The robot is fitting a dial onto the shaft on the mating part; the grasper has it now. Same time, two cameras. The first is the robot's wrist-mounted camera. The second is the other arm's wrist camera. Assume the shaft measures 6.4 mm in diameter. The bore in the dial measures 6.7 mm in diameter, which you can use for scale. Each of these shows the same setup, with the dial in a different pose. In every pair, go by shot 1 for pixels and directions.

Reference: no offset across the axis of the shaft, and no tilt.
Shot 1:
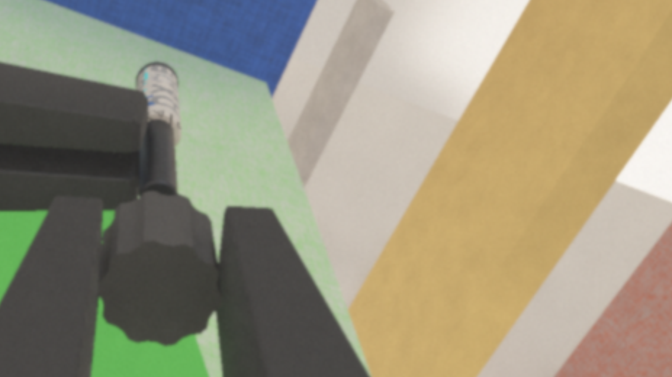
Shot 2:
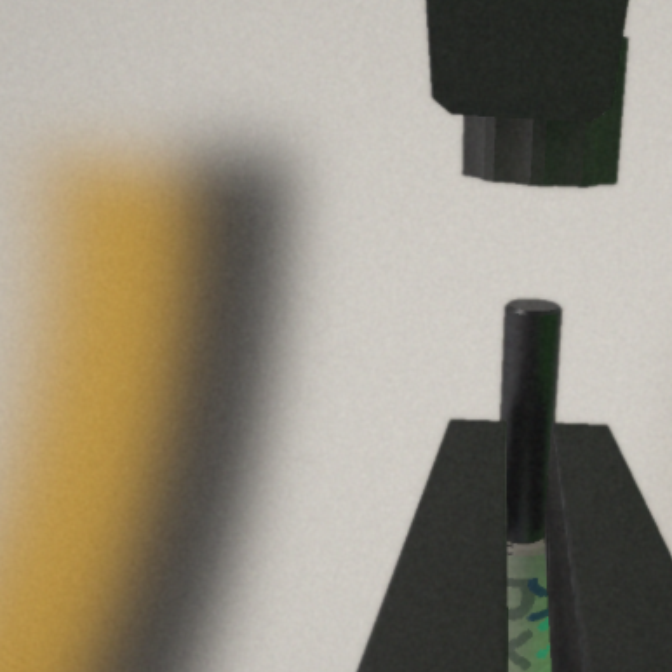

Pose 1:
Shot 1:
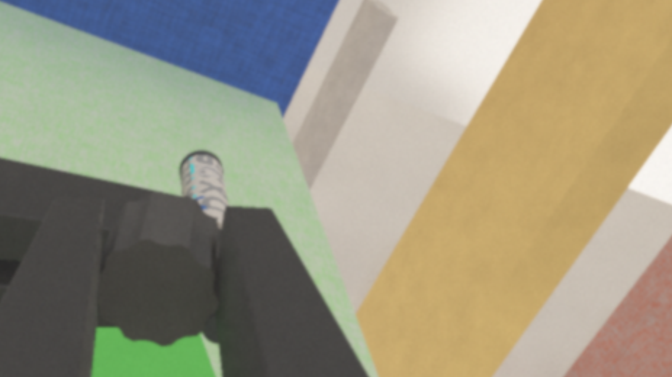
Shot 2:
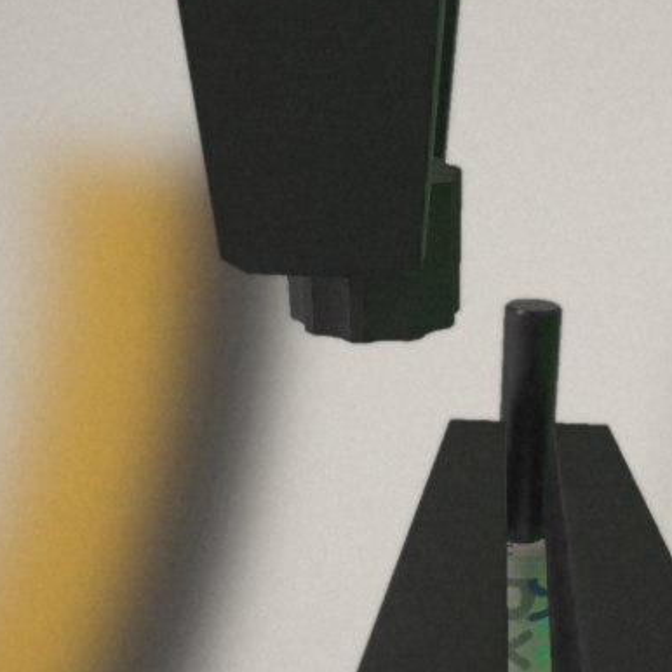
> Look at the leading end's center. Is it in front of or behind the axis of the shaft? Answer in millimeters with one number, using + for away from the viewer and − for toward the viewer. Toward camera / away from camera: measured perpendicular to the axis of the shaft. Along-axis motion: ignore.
-17.1

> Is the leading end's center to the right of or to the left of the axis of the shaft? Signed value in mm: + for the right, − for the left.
-7.2

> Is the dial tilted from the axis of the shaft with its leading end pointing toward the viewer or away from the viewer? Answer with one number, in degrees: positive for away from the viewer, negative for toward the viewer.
1

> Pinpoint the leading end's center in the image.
[165, 241]

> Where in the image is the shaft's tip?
[222, 329]

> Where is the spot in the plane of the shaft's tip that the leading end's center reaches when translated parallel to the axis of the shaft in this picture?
[165, 238]

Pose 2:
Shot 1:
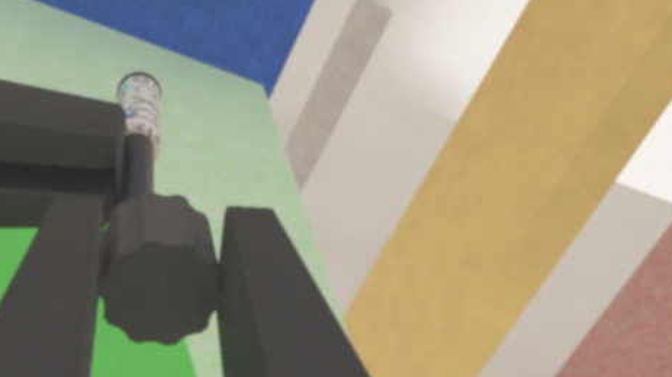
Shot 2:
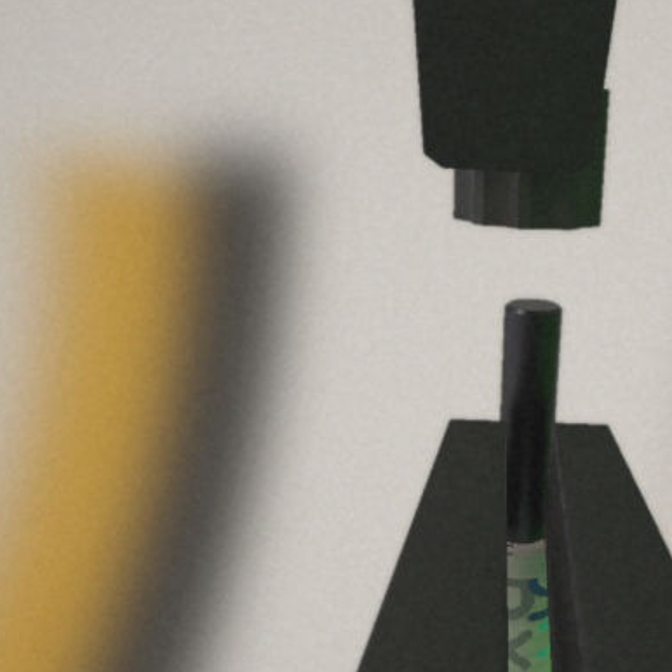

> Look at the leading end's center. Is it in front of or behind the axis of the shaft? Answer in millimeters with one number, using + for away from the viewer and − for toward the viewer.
-0.8

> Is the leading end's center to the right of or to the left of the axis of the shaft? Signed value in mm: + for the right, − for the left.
3.6

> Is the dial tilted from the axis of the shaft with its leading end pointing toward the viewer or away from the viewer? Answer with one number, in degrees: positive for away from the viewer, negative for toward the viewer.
0

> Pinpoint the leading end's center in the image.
[156, 241]

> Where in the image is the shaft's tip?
[132, 217]

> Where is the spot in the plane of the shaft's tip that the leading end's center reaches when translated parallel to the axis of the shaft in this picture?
[156, 213]

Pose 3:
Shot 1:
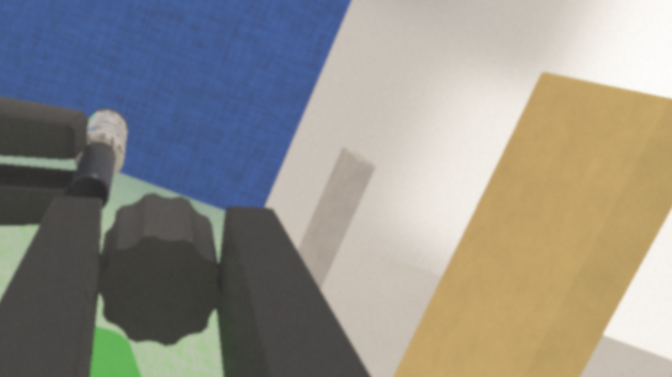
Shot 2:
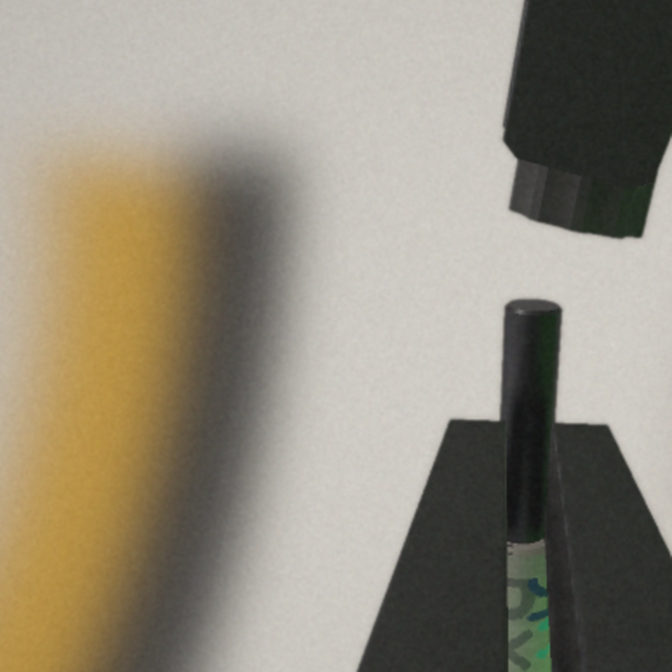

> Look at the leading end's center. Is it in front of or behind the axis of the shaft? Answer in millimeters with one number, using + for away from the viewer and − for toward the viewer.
4.6

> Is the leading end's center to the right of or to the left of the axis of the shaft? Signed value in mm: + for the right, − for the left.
11.1

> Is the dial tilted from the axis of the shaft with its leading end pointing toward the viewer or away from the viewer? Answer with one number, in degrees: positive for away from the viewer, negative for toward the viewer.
-8

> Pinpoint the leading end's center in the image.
[159, 244]

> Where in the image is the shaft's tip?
[88, 194]

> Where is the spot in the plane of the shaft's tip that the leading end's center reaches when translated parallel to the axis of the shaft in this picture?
[158, 229]

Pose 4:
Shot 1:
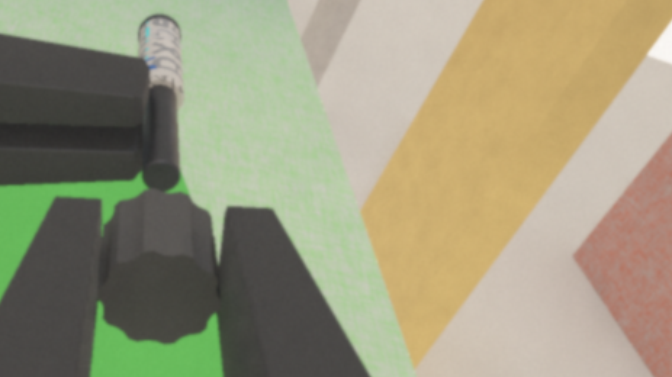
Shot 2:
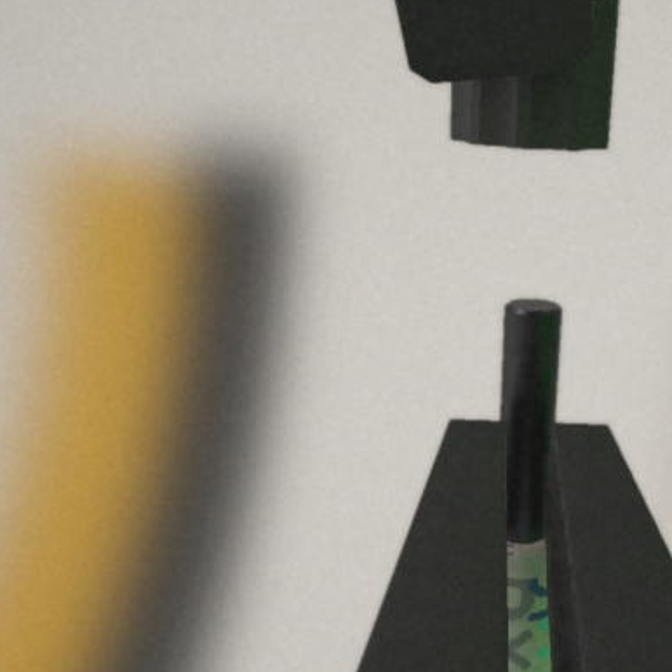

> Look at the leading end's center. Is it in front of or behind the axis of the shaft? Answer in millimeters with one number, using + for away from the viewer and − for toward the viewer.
-1.2

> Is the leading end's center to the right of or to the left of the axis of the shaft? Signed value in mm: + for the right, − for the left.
-0.4

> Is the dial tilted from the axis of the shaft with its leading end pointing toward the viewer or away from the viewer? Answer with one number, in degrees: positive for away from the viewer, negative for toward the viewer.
0

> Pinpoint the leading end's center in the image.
[159, 234]

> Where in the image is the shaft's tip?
[161, 177]

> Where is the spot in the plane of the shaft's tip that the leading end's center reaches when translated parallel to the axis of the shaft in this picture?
[158, 171]

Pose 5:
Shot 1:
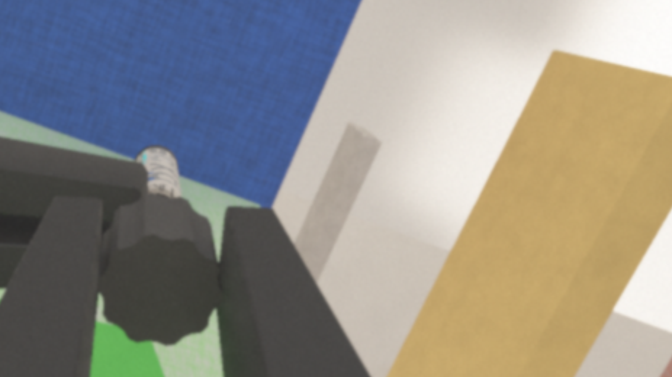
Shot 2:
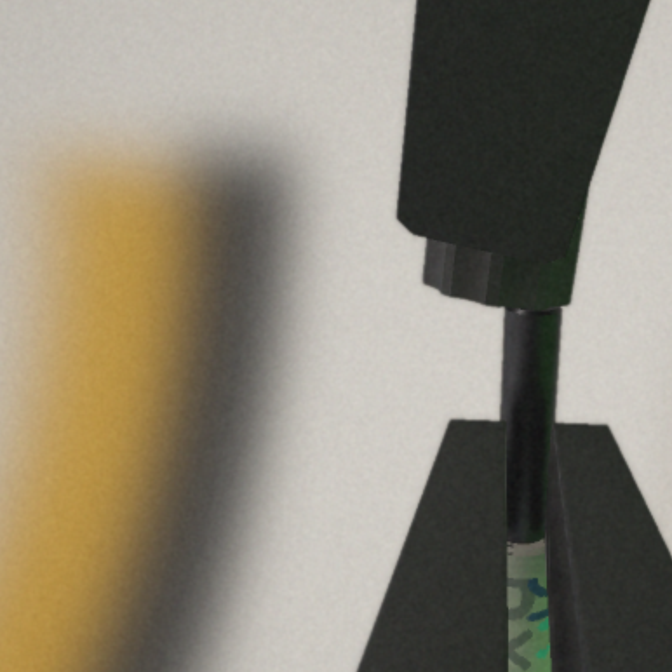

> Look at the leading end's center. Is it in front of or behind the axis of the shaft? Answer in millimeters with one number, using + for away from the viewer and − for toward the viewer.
-4.0

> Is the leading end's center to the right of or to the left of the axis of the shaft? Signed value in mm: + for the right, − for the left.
-0.2

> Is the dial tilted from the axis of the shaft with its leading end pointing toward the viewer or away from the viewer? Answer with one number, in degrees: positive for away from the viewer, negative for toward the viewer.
-5

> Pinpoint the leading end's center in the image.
[158, 245]

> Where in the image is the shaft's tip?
[161, 266]

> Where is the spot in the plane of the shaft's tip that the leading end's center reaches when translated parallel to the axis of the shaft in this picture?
[158, 241]
